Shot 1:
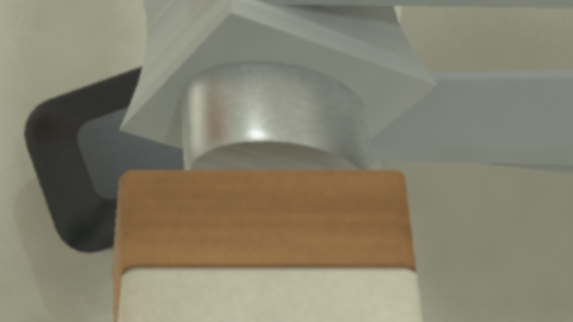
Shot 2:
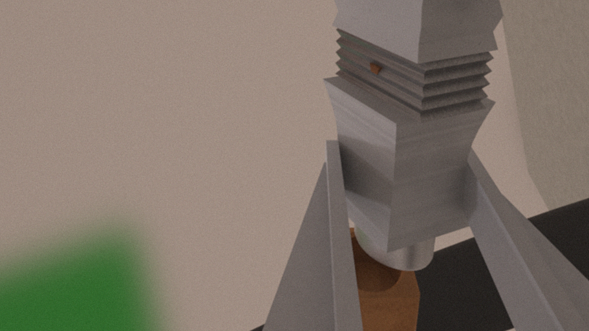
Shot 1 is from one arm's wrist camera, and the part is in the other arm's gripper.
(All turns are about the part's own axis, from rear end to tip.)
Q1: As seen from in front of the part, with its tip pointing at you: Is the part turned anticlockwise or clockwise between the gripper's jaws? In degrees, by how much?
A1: 27° clockwise
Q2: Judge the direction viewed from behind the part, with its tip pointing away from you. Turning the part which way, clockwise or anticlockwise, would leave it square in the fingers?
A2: clockwise
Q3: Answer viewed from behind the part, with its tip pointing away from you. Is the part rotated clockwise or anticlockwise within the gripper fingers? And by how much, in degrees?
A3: 27° anticlockwise
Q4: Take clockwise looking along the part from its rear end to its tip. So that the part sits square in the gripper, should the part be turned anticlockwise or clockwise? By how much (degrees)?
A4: 27° clockwise
